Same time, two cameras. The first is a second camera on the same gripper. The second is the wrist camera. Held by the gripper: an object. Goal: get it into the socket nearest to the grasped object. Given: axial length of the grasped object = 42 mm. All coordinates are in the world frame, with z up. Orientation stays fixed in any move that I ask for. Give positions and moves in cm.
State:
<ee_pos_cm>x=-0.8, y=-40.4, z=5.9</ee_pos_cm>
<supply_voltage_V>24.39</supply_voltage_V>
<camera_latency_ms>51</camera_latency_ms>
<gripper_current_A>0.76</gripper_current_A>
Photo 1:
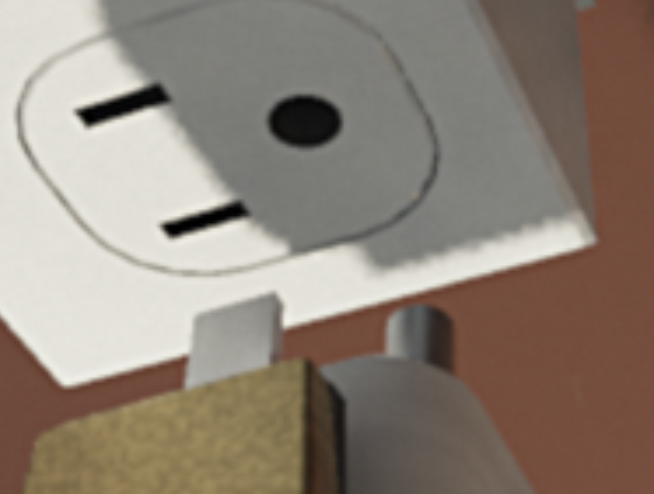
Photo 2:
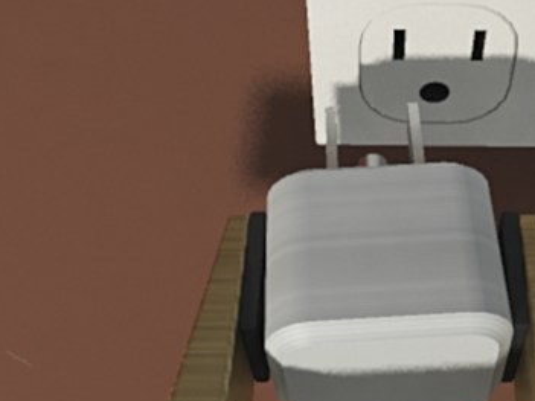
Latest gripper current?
0.76 A
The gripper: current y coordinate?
-40.4 cm
